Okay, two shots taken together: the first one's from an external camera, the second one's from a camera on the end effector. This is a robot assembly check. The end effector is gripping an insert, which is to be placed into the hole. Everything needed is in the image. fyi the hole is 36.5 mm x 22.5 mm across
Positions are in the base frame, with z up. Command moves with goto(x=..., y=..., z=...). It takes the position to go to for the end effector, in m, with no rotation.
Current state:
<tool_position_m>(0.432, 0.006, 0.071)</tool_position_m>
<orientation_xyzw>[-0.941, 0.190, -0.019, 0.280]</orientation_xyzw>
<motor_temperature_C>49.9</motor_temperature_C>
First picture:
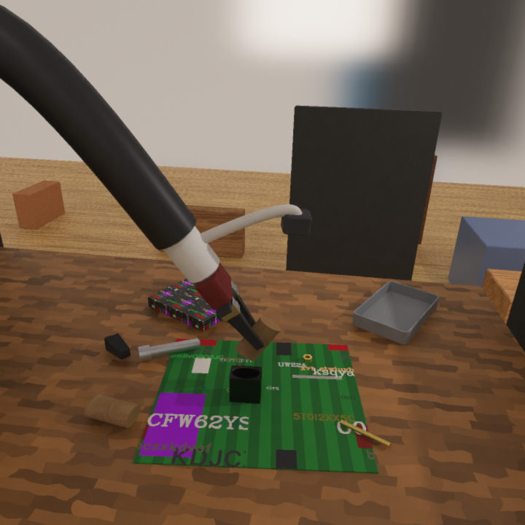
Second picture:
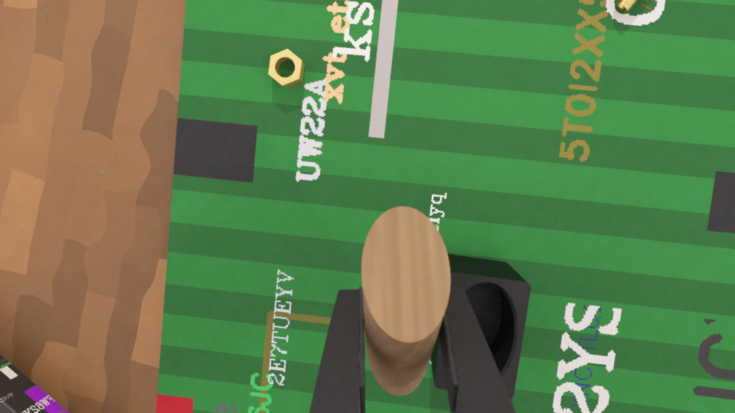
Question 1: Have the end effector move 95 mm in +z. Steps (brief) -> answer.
Now at (0.432, 0.006, 0.071)
Move by (0.000, 0.000, 0.095)
x: 0.432 + 0.000 = 0.432
y: 0.006 + 0.000 = 0.006
z: 0.071 + 0.095 = 0.166
Final answer: goto(x=0.432, y=0.006, z=0.166)
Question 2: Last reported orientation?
[-0.941, 0.190, -0.019, 0.280]
